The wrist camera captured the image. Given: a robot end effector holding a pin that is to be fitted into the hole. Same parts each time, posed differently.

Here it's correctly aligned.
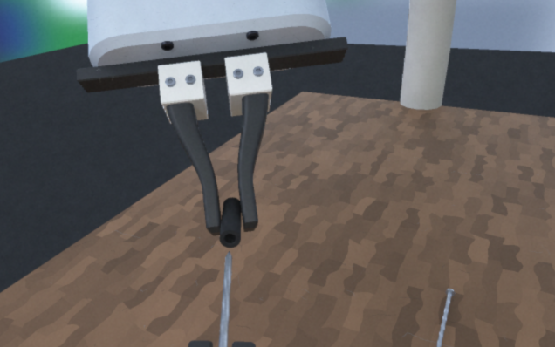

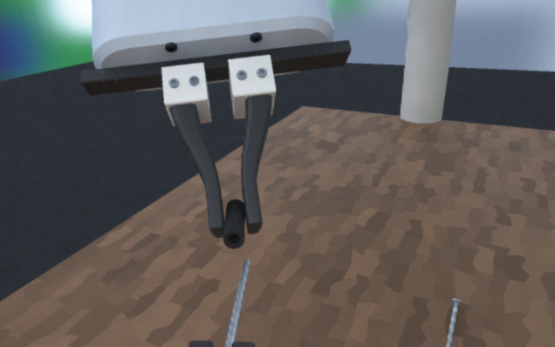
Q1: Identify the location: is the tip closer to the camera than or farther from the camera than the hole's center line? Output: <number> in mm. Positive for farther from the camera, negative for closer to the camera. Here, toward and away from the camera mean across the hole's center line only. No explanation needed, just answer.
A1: 3.8
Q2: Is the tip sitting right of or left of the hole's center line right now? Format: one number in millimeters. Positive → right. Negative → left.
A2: 5.0
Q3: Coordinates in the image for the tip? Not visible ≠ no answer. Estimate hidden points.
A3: (248, 257)

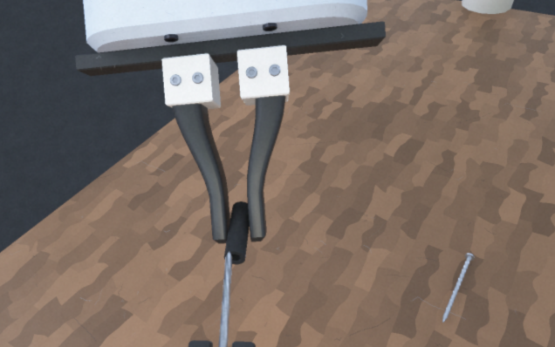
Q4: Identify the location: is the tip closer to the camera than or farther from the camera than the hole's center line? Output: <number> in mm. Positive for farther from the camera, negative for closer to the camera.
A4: -6.3
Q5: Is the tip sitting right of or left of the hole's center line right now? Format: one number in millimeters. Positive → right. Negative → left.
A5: -2.2
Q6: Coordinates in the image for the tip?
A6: (229, 251)

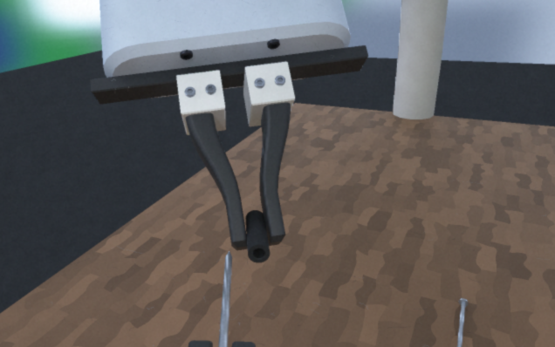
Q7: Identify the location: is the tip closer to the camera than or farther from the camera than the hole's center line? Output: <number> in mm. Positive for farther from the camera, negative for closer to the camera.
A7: -1.6
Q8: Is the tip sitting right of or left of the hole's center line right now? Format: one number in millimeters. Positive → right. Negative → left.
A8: -10.0
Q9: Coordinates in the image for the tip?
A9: (229, 251)

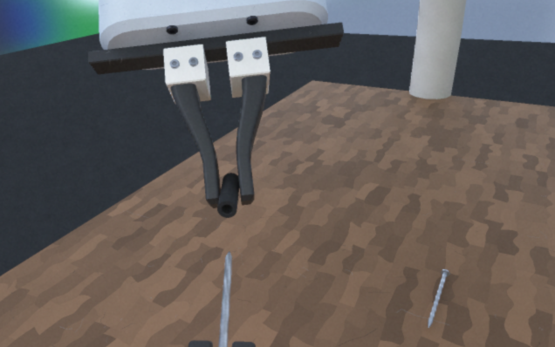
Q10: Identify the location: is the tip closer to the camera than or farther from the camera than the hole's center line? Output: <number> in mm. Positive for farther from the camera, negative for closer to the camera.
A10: 2.6
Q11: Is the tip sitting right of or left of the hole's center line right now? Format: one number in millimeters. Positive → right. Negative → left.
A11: 2.7
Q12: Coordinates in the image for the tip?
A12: (229, 251)

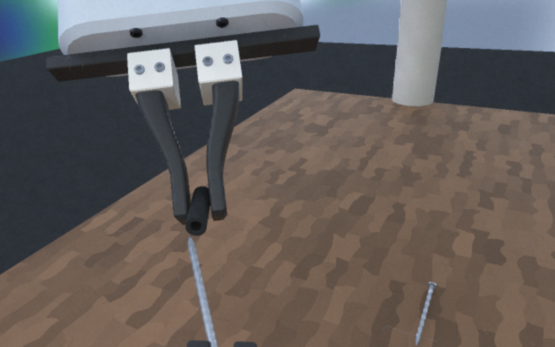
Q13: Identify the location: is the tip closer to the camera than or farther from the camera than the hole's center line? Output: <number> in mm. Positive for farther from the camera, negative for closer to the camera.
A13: -2.2
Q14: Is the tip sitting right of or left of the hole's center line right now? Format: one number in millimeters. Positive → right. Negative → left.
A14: -1.4
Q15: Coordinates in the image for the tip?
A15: (189, 236)

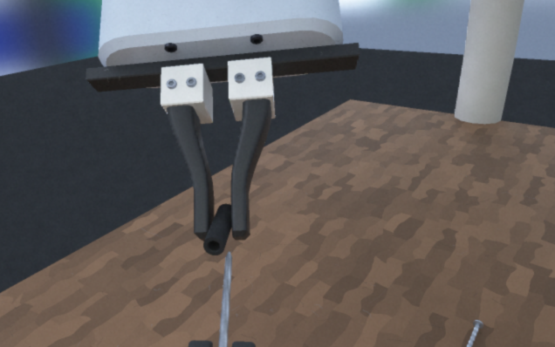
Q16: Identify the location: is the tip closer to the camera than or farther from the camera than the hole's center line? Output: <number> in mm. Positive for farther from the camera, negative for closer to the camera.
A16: -1.8
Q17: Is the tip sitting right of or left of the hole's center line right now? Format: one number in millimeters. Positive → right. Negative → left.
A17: 5.6
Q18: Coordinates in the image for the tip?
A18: (229, 251)

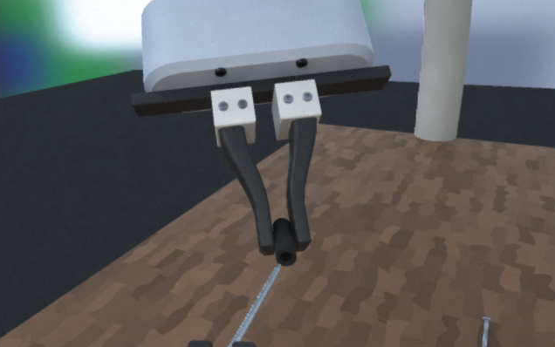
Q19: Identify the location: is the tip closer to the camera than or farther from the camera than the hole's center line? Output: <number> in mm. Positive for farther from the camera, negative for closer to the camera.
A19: -4.3
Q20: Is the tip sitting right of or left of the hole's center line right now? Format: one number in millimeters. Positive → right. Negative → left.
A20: -2.3
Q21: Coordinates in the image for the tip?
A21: (280, 264)
